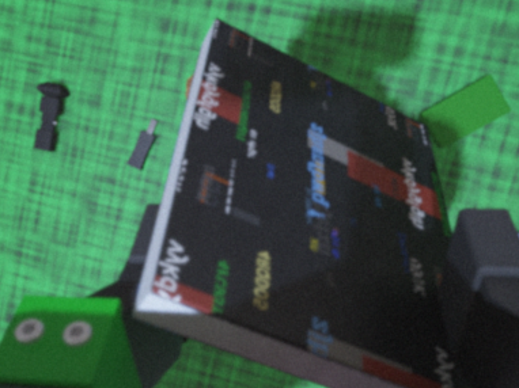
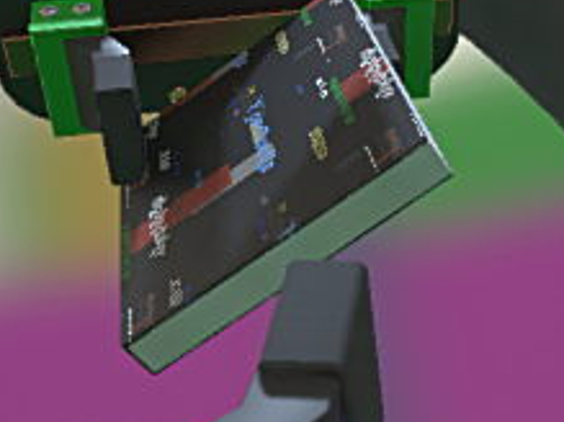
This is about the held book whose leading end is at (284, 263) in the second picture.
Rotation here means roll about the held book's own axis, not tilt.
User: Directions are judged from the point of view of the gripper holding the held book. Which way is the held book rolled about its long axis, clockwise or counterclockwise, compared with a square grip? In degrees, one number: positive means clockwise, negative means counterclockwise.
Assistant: 32

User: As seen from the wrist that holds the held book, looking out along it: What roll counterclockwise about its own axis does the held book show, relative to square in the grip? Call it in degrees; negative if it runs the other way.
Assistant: -32

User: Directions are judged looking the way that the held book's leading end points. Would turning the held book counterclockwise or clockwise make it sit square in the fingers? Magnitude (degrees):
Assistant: counterclockwise, 32°

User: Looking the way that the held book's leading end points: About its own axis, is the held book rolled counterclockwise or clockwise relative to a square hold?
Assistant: clockwise
